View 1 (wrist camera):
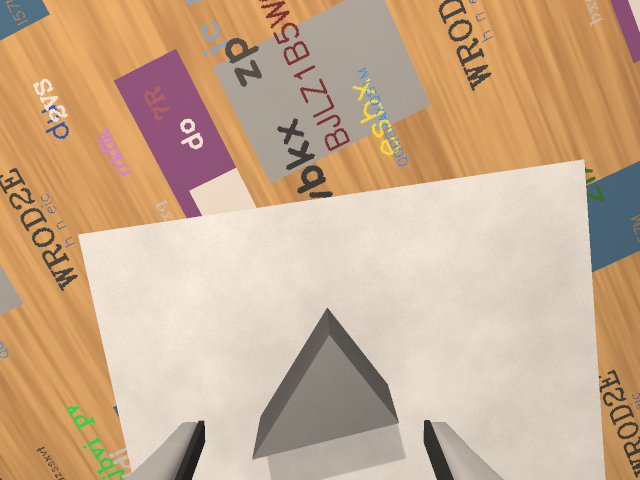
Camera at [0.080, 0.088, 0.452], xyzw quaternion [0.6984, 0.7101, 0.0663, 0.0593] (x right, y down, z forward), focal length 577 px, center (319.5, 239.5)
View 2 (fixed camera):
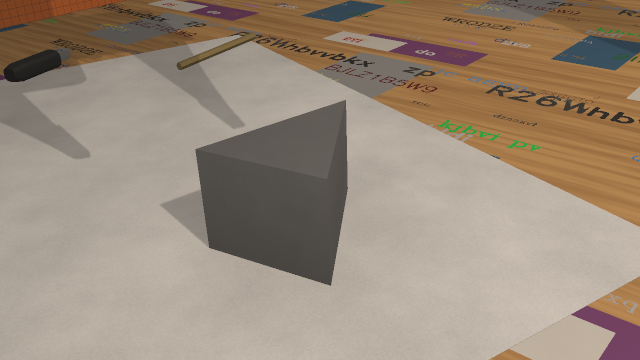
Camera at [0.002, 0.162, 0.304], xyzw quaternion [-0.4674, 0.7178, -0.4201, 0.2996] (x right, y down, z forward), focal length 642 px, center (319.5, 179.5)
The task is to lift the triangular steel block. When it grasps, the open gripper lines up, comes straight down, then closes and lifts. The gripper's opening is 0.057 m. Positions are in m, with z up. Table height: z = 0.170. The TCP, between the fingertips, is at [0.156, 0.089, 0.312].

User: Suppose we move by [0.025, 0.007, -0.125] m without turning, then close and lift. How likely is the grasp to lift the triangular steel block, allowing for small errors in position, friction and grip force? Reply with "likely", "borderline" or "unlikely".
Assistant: borderline
